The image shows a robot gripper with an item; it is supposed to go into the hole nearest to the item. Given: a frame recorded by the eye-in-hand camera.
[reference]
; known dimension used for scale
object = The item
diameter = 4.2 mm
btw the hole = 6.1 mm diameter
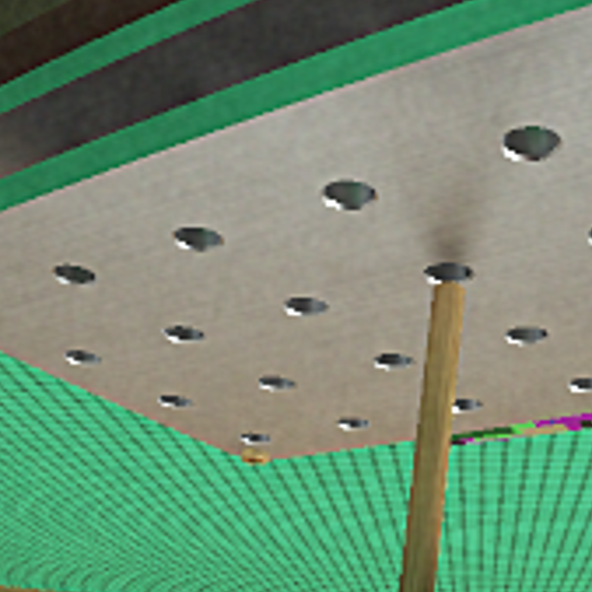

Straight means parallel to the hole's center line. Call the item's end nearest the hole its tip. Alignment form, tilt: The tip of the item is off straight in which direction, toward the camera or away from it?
The tip is off straight by 3° away from the camera.

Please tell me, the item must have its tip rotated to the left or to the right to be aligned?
To the left.
